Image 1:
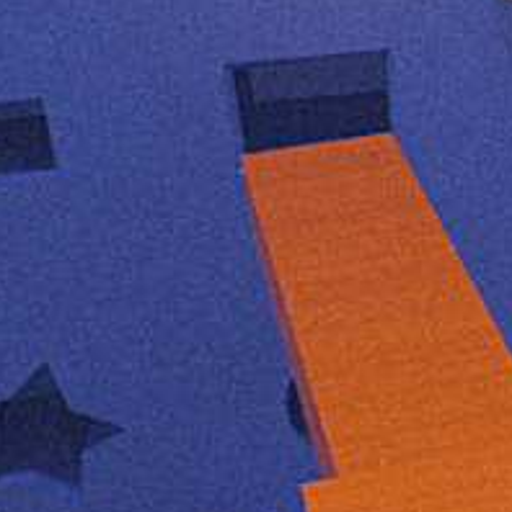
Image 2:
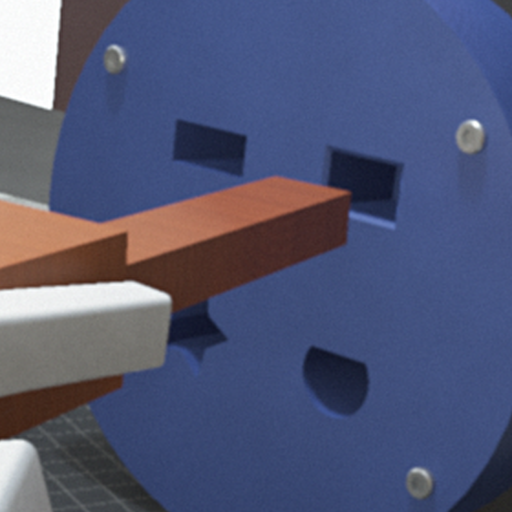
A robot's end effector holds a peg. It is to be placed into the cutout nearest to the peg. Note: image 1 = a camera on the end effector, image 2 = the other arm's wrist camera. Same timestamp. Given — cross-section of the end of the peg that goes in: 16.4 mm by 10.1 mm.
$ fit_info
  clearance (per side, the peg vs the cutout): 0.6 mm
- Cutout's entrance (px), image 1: (314, 111)
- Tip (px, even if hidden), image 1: (321, 184)
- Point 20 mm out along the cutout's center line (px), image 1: (313, 169)
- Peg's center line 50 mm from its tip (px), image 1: (421, 431)
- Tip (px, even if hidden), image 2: (312, 209)
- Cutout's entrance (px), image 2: (360, 186)
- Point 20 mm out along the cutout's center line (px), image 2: (294, 191)
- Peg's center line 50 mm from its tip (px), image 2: (146, 264)
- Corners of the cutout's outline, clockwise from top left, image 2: (328, 150), (399, 167), (392, 224), (321, 205)
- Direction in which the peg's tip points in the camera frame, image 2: [0.40, -0.22, 0.89]
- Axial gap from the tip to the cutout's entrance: 15 mm
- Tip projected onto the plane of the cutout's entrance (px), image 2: (359, 205)
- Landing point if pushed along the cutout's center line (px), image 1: (321, 141)
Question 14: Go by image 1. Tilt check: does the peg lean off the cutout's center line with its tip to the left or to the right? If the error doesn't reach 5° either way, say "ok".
Left
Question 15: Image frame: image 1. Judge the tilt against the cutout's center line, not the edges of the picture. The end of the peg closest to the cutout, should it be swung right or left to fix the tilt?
It should be swung right.
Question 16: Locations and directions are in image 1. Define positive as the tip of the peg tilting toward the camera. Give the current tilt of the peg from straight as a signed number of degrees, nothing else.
4
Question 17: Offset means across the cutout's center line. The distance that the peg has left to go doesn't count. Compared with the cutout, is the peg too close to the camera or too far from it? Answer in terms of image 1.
Too far
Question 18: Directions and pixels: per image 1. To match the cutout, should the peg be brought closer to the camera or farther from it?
Closer
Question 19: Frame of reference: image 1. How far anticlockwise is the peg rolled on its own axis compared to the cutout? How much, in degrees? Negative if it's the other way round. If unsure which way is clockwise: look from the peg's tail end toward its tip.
0
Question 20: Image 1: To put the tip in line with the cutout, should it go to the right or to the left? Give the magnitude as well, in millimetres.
Left, 1 mm
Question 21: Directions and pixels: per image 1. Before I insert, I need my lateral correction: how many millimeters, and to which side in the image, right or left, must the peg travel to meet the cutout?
1 mm, left
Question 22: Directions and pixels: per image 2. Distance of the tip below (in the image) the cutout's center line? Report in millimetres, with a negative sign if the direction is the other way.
4
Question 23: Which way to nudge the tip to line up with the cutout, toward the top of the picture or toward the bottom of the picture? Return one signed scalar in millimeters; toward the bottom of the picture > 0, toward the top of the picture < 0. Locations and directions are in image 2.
-4
